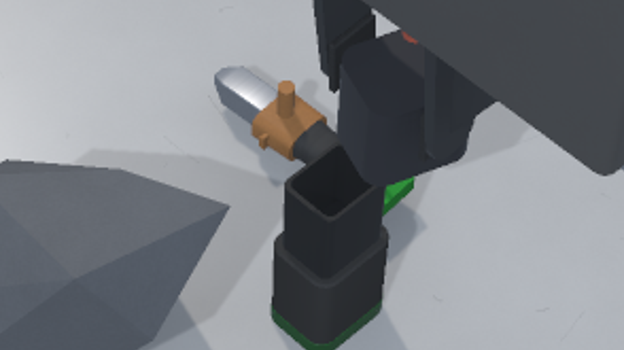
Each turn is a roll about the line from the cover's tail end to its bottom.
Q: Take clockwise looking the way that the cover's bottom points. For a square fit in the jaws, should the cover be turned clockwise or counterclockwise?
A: Counterclockwise

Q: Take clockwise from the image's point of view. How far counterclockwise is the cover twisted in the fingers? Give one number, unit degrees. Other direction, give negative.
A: -19.7

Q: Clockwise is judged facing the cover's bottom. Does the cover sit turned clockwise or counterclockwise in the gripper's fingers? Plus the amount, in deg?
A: Counterclockwise, 19.7°

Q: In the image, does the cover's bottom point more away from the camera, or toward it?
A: Away

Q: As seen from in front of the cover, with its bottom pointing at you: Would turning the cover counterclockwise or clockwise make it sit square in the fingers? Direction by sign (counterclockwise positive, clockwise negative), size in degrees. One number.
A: -19.7
